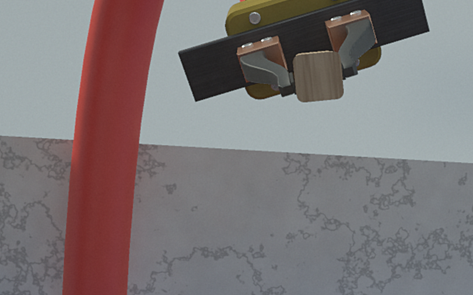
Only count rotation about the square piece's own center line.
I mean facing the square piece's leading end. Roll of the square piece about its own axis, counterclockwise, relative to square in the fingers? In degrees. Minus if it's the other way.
-11

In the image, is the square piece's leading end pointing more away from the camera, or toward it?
toward

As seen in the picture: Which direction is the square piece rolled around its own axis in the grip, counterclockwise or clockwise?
clockwise

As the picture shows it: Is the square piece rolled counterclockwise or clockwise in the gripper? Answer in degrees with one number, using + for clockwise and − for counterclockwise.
11

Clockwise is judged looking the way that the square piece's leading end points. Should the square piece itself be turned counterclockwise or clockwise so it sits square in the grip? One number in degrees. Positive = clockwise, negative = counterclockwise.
11
